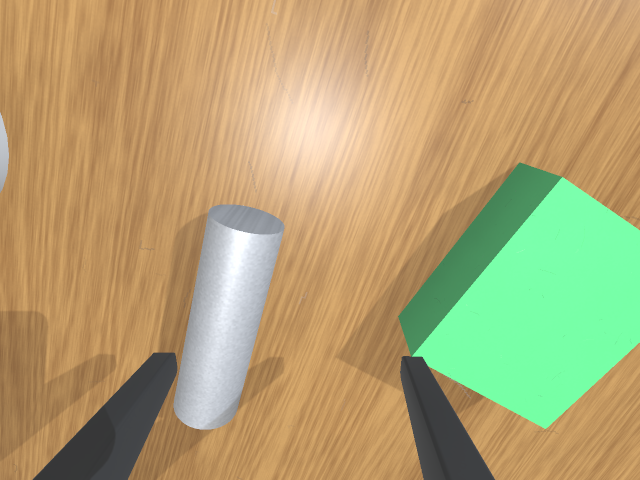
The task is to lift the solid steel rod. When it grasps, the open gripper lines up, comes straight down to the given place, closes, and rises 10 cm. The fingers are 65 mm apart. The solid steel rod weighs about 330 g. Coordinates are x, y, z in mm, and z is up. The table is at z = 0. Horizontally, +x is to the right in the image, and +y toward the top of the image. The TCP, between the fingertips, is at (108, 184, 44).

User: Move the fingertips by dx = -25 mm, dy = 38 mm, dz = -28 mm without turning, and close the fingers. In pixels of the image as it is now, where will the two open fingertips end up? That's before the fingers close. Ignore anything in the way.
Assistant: (115, 208) and (315, 210)

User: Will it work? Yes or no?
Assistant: No

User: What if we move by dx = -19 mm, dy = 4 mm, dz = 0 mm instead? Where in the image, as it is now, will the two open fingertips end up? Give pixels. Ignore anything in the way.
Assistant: (107, 348) and (334, 351)

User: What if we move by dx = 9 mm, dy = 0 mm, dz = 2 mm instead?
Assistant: (206, 367) and (435, 370)

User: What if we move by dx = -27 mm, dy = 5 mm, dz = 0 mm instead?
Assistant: (81, 344) and (307, 348)
